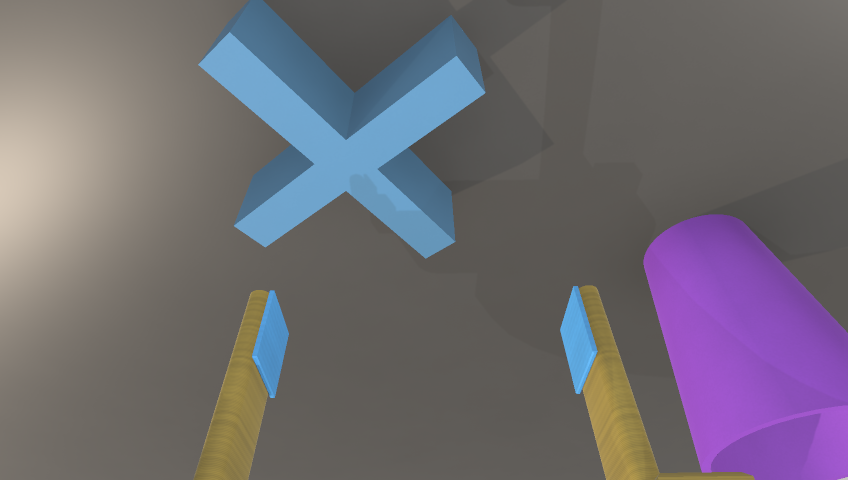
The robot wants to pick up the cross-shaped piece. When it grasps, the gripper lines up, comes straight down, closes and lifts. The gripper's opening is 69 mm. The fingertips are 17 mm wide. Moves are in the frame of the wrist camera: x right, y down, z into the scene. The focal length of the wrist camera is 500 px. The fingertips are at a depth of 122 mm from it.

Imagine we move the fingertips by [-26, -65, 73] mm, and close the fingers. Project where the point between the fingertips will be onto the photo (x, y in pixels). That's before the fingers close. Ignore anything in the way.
[357, 116]

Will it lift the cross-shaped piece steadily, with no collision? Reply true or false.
true
